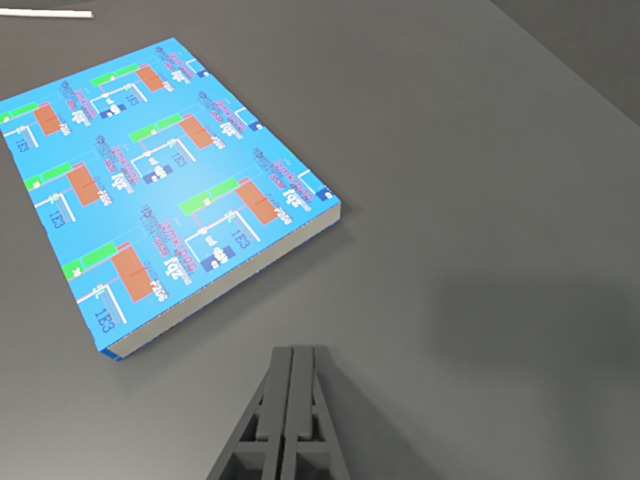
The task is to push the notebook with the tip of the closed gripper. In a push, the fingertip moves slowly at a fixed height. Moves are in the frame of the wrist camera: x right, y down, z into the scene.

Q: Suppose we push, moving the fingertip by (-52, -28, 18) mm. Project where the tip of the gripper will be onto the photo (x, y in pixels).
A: (162, 270)

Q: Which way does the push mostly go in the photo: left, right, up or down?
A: left

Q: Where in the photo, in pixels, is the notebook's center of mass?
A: (152, 158)

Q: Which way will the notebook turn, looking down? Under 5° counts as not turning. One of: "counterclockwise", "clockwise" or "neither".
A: clockwise
